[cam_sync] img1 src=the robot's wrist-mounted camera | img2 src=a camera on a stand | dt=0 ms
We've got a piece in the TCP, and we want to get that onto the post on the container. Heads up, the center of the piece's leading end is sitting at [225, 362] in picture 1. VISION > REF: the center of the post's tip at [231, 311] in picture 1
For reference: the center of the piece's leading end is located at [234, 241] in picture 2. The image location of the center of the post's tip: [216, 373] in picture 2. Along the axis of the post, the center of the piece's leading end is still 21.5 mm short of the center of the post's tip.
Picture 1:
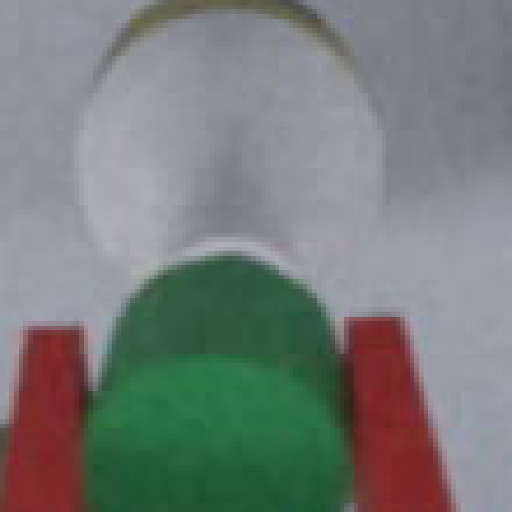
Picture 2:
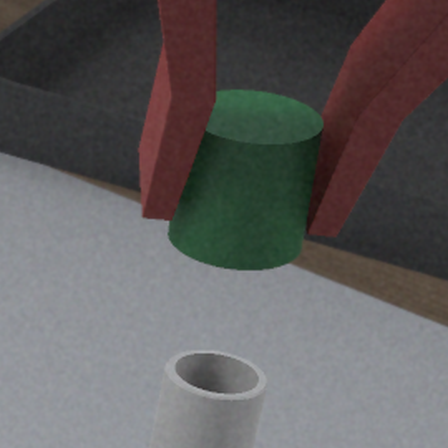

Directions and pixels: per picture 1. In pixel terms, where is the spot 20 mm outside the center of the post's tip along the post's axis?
[233, 395]

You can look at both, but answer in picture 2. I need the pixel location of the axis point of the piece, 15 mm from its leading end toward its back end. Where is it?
[248, 154]

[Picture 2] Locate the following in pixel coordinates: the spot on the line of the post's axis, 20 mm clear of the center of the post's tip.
[240, 262]

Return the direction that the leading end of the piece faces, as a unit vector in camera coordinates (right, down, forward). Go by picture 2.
[-0.03, 0.85, 0.53]

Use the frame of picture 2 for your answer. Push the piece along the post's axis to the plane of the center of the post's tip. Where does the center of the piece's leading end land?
[209, 360]

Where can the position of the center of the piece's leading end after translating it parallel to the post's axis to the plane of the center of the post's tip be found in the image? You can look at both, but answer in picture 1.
[224, 275]

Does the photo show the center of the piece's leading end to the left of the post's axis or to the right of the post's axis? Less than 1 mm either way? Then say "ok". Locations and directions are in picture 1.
ok

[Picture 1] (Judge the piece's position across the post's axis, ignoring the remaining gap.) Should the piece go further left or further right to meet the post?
right

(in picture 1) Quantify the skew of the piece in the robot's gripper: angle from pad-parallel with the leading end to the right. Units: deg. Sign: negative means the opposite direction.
4

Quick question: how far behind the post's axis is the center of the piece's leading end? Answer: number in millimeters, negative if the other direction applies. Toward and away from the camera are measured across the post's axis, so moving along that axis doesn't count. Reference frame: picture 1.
-4.1

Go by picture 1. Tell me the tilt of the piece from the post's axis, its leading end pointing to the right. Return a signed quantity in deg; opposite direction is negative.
2

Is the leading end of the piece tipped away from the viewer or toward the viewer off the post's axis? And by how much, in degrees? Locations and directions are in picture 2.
1° away

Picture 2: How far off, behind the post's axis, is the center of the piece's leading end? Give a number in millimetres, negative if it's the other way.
3.9
